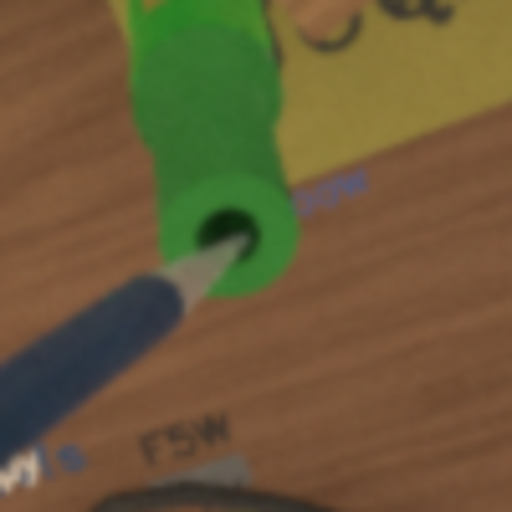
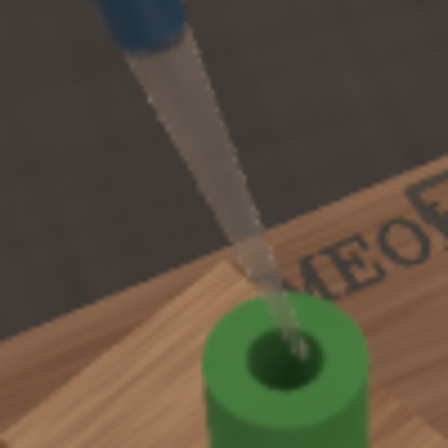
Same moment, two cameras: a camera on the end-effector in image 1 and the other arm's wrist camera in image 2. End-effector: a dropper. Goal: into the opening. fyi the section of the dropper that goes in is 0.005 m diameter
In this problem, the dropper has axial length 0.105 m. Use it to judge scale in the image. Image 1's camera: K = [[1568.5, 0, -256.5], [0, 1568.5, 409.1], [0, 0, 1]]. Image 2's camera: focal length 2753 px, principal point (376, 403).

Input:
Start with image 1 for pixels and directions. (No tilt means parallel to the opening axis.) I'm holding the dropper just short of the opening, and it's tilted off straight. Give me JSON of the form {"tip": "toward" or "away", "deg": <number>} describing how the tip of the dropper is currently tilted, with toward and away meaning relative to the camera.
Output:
{"tip": "away", "deg": 17}
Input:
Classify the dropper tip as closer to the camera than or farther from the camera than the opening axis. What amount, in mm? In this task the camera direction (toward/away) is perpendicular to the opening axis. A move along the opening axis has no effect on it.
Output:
0 mm
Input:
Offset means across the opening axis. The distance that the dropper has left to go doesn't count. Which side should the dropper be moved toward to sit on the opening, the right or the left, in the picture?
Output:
left
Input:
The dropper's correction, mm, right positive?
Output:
-1 mm
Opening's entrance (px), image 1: (228, 237)
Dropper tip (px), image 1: (242, 240)
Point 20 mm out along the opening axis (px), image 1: (242, 328)
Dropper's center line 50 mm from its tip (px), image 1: (84, 353)
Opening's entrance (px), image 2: (285, 358)
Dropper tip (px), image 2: (302, 356)
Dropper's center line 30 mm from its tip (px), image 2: (165, 59)
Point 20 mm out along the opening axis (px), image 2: (277, 198)
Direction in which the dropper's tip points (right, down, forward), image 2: [0.31, 0.69, 0.65]
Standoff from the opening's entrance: 0 mm
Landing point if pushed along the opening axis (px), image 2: (302, 359)
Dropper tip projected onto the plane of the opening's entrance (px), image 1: (242, 238)
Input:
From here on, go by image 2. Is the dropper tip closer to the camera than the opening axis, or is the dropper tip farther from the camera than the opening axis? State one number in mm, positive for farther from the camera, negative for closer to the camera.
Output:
0
